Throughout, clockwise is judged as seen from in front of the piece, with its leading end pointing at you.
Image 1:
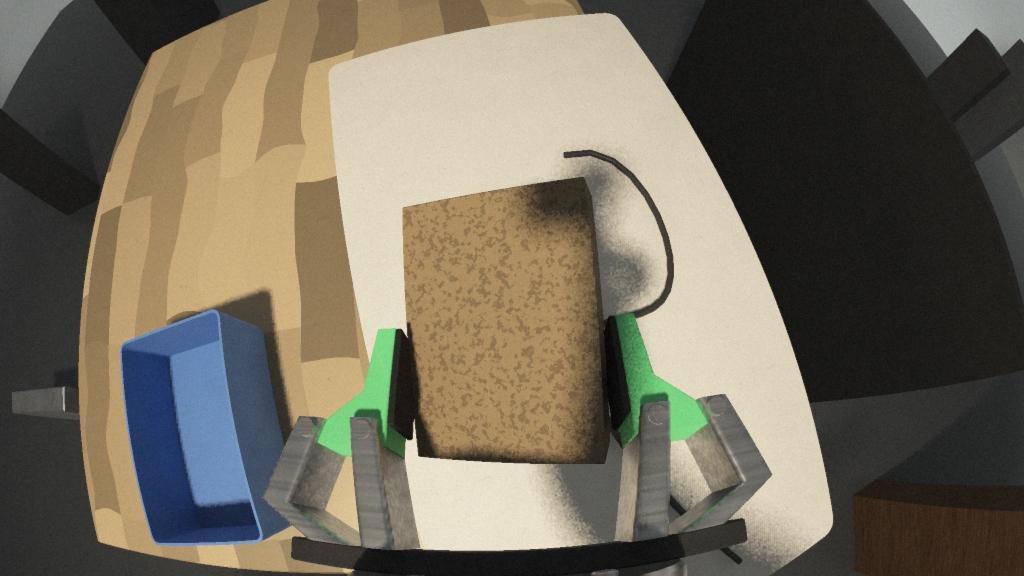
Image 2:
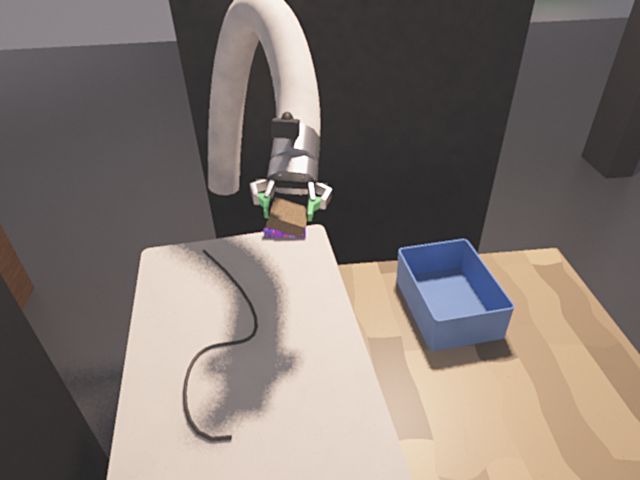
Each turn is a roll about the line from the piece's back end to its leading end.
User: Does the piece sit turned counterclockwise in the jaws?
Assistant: No

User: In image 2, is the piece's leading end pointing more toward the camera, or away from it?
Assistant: Toward
